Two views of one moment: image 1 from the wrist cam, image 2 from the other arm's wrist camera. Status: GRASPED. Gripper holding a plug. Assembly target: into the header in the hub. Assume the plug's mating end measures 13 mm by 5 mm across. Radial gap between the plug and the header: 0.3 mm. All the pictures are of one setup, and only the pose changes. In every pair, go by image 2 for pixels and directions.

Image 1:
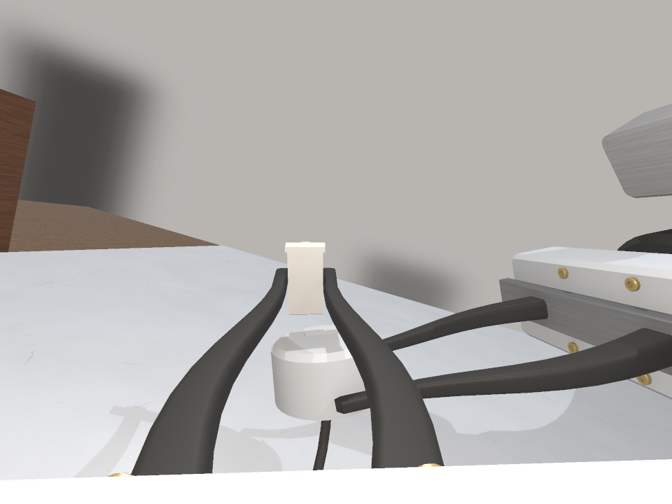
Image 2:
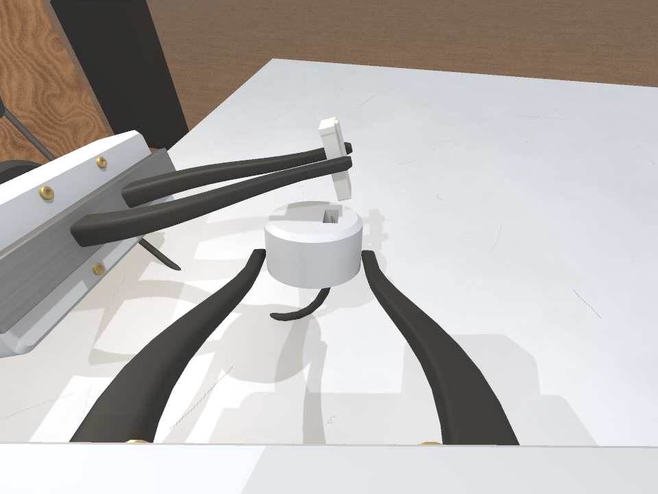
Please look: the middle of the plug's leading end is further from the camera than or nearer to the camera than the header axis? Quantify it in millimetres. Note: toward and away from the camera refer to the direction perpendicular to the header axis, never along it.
further, 5.6 mm
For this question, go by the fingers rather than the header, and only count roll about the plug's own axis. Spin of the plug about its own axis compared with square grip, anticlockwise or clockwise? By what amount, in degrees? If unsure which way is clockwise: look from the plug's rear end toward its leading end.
0.0°
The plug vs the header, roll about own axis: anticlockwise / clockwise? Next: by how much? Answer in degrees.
0.0°
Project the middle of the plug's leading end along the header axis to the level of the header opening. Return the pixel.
(344, 211)
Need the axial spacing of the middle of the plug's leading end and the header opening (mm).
7.3 mm

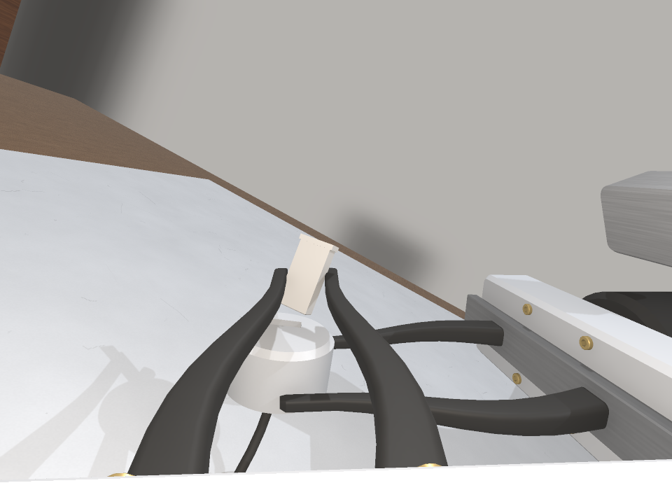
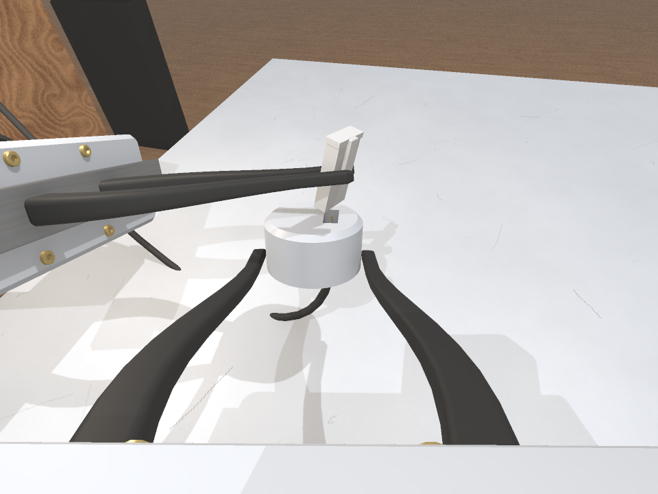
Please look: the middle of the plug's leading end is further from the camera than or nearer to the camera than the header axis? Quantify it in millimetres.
nearer, 3.1 mm
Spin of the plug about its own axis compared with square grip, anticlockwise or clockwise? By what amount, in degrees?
clockwise, 26.6°
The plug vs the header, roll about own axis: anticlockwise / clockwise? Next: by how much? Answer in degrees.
clockwise, 30.3°
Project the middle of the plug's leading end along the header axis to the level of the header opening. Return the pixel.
(329, 219)
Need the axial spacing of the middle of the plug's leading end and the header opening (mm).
6.3 mm
